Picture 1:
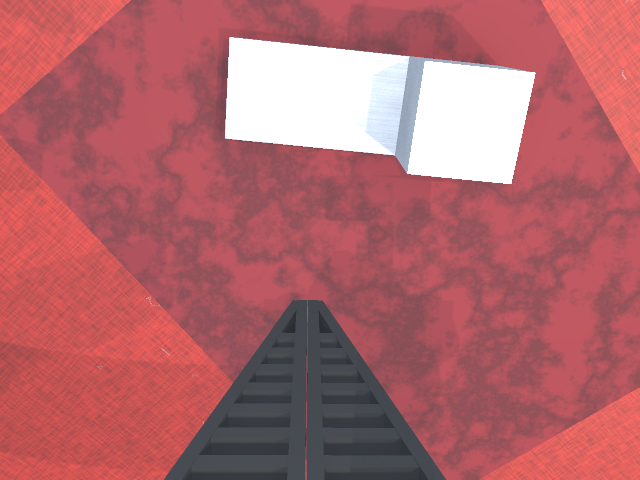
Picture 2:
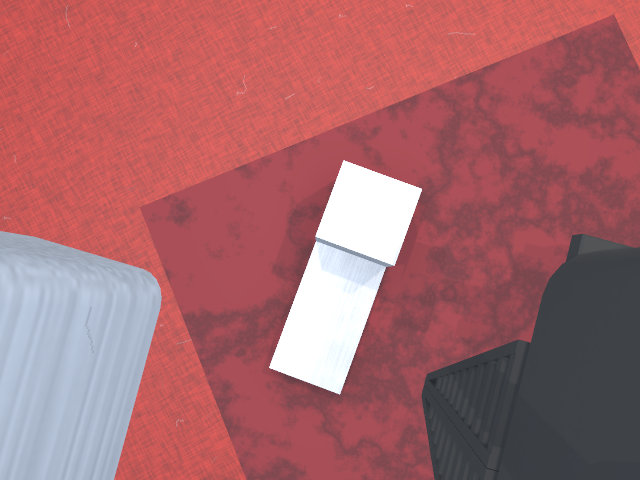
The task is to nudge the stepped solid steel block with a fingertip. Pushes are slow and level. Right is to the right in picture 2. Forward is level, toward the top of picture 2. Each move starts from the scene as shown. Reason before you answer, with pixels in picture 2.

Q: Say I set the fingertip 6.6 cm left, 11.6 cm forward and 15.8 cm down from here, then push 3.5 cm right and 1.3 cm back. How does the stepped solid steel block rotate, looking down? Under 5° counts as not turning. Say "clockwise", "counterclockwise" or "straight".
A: Center of mass: [355, 244]
Path: [299, 178] to [348, 196]
Looking along the push, its line passes 2.9 cm left of the center of mass.
Pushing on the left turns it clockwise.
Answer: clockwise

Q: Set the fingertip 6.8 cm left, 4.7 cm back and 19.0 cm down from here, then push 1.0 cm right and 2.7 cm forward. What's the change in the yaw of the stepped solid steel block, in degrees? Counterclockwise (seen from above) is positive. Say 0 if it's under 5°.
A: Center of mass: [355, 244]
Path: [297, 400] to [310, 363]
The line of the push goes through the center of mass.
That leaves almost no lever to turn it.
Answer: 0
